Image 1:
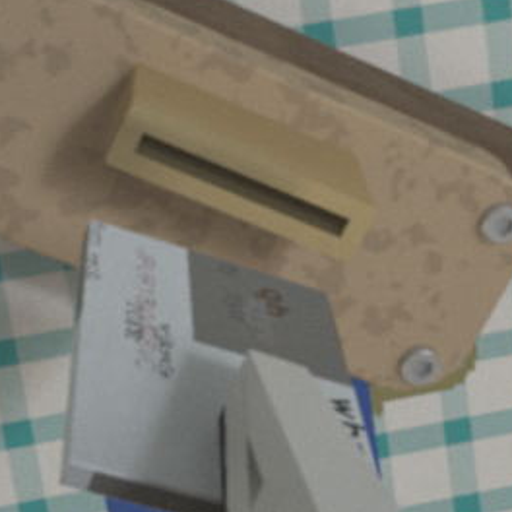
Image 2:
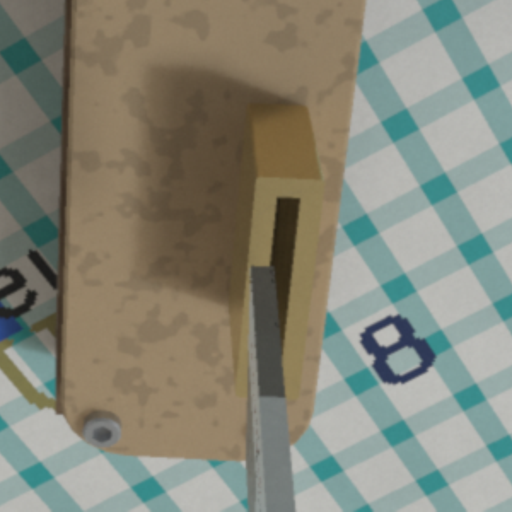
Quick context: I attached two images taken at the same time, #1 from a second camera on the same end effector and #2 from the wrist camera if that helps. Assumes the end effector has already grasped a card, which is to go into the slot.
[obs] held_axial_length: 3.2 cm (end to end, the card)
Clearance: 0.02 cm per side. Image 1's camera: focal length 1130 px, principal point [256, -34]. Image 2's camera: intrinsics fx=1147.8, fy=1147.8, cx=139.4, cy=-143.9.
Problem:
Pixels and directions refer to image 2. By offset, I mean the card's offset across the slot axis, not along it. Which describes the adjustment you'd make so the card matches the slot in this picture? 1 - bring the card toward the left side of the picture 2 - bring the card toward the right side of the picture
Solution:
2

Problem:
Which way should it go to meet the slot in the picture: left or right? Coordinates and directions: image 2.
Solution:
Right

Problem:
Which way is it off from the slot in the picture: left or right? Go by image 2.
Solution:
Left

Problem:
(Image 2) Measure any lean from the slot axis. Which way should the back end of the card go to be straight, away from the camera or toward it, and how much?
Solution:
Toward the camera, 3 degrees.

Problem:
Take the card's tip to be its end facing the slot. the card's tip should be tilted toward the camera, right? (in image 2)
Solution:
no

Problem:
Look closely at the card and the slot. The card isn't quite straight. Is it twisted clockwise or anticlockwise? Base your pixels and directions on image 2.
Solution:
anticlockwise

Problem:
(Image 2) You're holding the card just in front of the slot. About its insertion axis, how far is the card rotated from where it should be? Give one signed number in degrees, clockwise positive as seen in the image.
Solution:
-4°

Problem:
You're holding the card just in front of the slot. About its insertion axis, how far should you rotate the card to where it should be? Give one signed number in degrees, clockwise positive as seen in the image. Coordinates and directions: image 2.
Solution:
+4°

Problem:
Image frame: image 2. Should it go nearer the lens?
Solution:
No

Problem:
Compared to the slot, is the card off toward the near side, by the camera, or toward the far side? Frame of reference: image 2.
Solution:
Toward the near side, 3.6 mm.

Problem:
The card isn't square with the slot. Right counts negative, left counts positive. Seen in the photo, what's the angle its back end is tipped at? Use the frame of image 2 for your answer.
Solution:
2°

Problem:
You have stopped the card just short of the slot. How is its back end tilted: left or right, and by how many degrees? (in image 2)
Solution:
Left, 2°
